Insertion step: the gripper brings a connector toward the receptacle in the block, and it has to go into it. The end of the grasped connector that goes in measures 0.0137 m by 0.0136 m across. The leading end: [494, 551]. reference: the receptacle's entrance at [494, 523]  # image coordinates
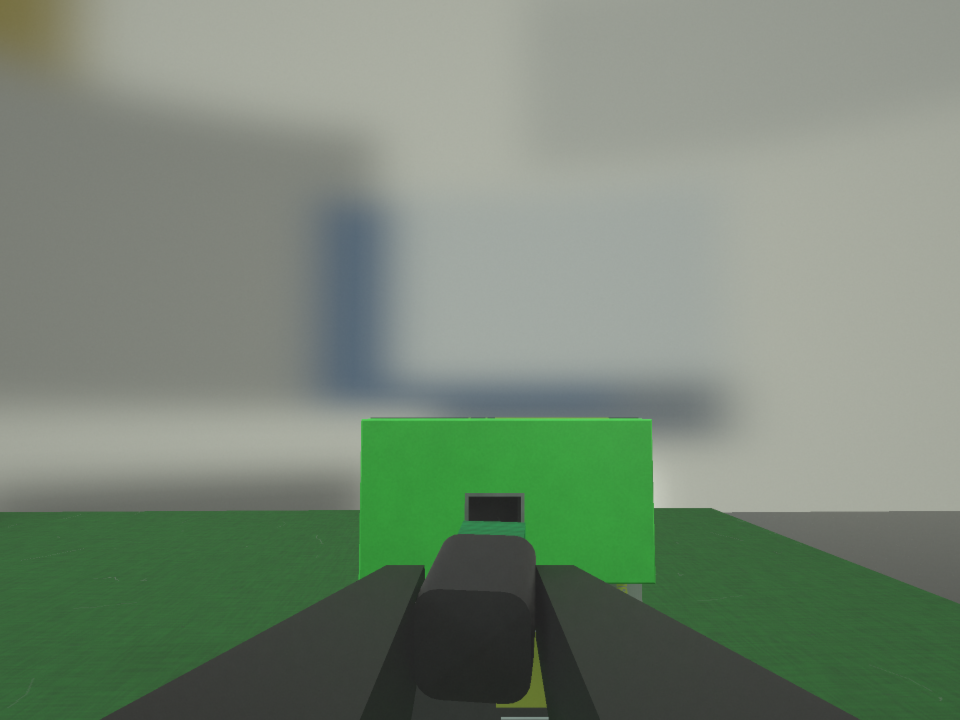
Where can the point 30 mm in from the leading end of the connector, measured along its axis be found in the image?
[478, 617]
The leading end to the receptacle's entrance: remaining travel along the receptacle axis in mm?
Can't tell exactly from nearly end-on: about 22 to 40 mm. A look from the side would help.
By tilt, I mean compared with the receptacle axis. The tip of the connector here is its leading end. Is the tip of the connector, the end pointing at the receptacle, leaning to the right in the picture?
Yes
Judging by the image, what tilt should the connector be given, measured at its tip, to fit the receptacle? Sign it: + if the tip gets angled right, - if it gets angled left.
-7°
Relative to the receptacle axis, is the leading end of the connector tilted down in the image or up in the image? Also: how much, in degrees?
up, 8 deg
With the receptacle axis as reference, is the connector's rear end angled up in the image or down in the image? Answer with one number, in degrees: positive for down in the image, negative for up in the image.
+8
